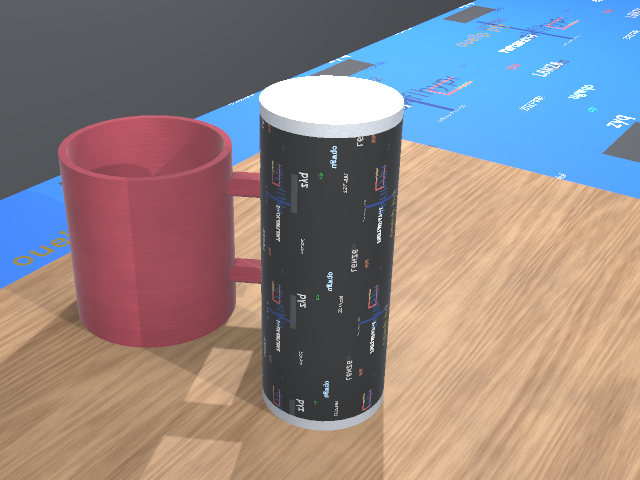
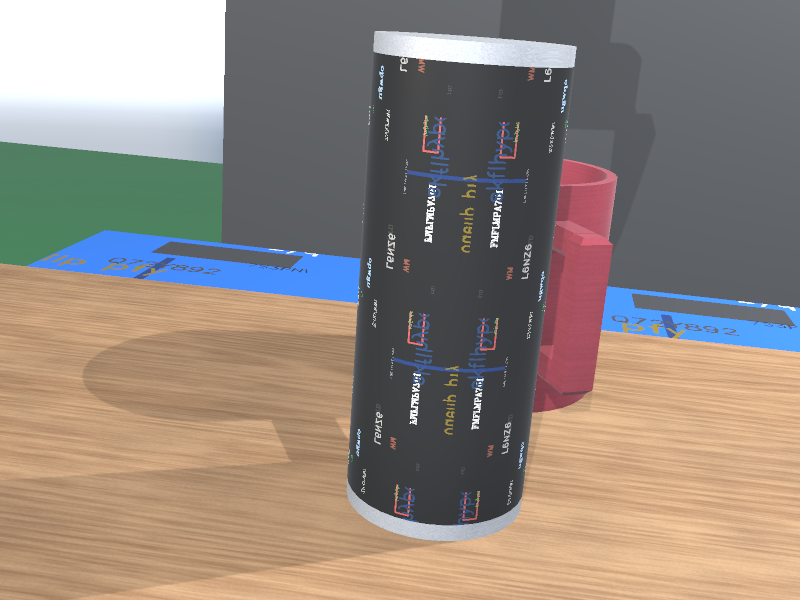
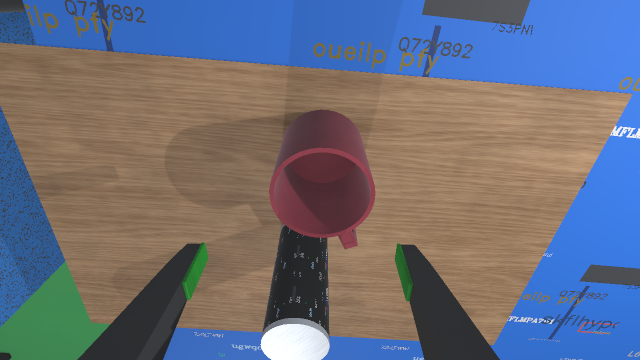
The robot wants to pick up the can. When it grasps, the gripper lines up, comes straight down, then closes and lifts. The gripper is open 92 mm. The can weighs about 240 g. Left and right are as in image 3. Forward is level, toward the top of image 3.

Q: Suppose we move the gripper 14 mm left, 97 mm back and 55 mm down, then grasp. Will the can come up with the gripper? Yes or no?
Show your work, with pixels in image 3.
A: Open fingertips: (231, 295) and (348, 296)
Their height above the table: 112 mm
Way in: clear.
The fingers overlap it by 22 mm from their tips.
They only catch its edge, so the first finger pushes it aside.
Answer: No

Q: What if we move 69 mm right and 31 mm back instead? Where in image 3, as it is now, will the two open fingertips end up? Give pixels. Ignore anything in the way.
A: (345, 295) and (517, 296)

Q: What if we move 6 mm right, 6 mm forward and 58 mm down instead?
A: (243, 180) and (387, 181)

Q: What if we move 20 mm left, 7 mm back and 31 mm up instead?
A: (139, 311) and (360, 313)

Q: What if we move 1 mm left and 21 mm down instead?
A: (217, 224) and (386, 225)

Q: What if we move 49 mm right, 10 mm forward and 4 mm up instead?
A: (307, 240) and (507, 241)

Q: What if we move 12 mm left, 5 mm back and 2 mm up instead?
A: (182, 261) and (370, 262)

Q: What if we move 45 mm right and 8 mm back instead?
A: (300, 262) and (484, 264)

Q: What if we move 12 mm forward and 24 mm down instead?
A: (217, 202) and (389, 203)
